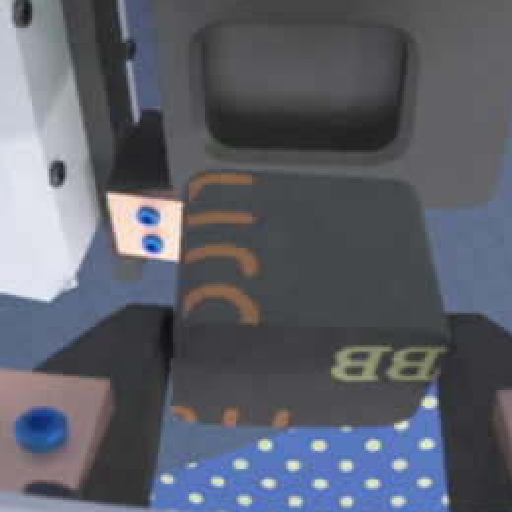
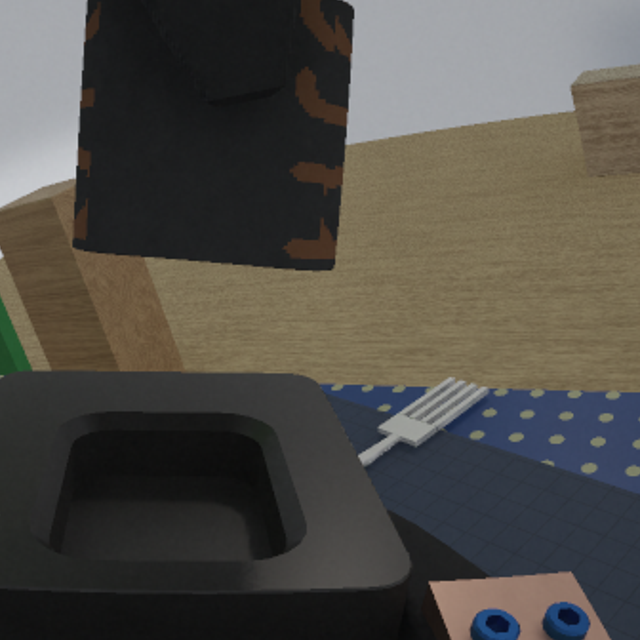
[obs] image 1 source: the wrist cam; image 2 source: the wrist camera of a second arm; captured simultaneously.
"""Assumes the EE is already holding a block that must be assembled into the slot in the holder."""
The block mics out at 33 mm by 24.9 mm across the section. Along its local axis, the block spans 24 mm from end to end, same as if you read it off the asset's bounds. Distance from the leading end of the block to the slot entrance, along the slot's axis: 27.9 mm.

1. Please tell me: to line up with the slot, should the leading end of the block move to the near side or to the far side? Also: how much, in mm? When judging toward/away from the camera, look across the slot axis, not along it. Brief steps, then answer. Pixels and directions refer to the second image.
The second image: leading end at (210, 245), slot at (167, 473)
The first image: leading end at (295, 235), slot at (302, 97)
Let g be the gap along the axis, d the offset away from the second image's camera, and s the offset to the right in the second image
s ≈ 4.2 mm
In the second image it looks 24.6 mm out along the axis: 0.89 g + 0.46 d - 0.01 s = 24.6
In the first image it looks -0.3 mm across the axis (right is positive): 1.0 d - 0.03 s = -0.3
Solving: g = 27.8 mm, d = -0.2 mm
Answer: 0.2 mm to the far side

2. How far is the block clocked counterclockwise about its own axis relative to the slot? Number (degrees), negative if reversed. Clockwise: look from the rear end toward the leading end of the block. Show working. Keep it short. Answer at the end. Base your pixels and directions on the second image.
Across its leading end, its midline runs from (97, 236) to (323, 255)
Matched to the slot, that would run from (95, 237) to (321, 254)
So it's rolled about 7° clockwise
Answer: -7

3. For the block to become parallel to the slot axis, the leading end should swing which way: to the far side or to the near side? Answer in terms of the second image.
far side

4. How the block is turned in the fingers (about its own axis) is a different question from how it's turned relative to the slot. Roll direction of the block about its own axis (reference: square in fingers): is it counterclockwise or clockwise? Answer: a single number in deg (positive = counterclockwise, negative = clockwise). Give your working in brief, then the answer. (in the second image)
Across its leading end, its midline runs from (97, 236) to (323, 255)
Square in the fingers, that would run from (95, 237) to (321, 254)
So it's rolled about 7° clockwise
Answer: -7

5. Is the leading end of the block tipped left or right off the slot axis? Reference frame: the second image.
left

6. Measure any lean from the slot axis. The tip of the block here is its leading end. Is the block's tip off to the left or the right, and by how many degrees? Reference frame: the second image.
The left, 3°

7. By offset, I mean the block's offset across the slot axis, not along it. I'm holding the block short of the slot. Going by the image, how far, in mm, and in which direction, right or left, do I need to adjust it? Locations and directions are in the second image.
4.2 mm, left

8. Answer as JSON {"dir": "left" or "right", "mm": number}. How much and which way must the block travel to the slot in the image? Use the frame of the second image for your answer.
{"dir": "left", "mm": 4.2}
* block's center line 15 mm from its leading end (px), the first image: (301, 320)
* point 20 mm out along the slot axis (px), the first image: (300, 177)
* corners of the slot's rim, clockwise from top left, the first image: (196, 29), (411, 34), (397, 159), (206, 154)
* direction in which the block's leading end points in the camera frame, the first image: [-0.04, -0.67, 0.74]
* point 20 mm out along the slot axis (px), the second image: (170, 313)
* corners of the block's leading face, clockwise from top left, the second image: (60, 251), (123, 226), (312, 242), (340, 274)
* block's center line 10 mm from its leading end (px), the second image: (216, 153)
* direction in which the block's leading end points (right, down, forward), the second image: [-0.06, 0.96, 0.26]
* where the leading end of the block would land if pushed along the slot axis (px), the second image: (202, 474)
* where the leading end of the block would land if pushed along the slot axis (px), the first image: (300, 117)

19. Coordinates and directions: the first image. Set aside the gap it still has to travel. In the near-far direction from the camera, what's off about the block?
It's too far from the camera.

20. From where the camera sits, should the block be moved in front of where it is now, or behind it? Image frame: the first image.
in front

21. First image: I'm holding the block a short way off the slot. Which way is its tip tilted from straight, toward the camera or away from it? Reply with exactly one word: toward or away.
toward

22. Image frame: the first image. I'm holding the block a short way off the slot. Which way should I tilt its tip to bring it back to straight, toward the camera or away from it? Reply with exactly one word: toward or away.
away
